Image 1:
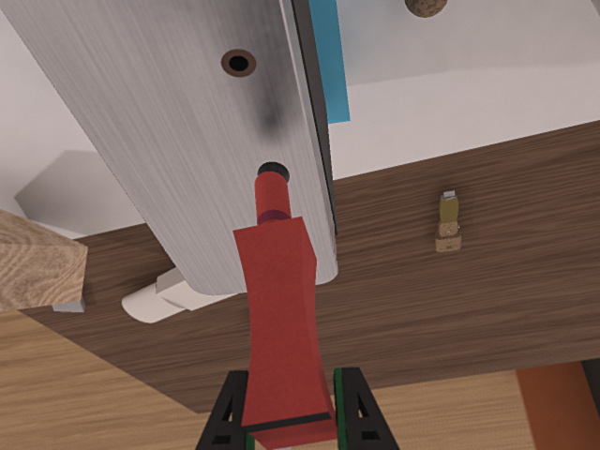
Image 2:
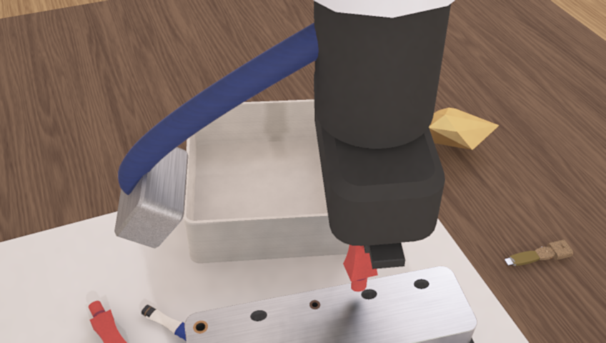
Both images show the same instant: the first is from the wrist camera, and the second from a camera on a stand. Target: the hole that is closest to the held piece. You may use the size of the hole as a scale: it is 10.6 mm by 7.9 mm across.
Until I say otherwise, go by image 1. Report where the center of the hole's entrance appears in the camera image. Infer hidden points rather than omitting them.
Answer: (273,175)
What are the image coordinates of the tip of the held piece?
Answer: (270,184)
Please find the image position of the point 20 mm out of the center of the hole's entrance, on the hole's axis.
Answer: (274,242)
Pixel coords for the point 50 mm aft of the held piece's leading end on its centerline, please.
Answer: (292,400)
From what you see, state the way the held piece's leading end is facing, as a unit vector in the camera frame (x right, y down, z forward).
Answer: [-0.11, -0.81, 0.58]
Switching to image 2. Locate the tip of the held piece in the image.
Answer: (358,287)
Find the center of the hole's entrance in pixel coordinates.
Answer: (369,294)
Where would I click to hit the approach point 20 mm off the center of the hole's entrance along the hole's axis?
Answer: (372,275)
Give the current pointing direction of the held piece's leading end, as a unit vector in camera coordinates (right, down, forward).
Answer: [-0.01, 0.76, 0.65]
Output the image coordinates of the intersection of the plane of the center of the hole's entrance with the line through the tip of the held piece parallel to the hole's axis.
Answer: (357,295)
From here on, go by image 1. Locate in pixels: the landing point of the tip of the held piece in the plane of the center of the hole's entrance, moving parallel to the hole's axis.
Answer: (270,155)
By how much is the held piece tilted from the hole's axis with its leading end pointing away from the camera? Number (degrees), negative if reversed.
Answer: 1
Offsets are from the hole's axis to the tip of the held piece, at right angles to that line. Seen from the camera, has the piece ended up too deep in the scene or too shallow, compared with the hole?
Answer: Too shallow
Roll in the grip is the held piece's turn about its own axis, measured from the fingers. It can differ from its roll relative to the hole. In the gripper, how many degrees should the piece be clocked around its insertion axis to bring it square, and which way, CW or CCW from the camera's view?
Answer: 11° CW
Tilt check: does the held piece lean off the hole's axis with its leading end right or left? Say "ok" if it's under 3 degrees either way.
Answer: left
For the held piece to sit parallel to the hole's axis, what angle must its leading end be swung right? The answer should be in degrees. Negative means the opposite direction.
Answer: 4
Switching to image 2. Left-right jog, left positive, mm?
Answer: -7.1 mm
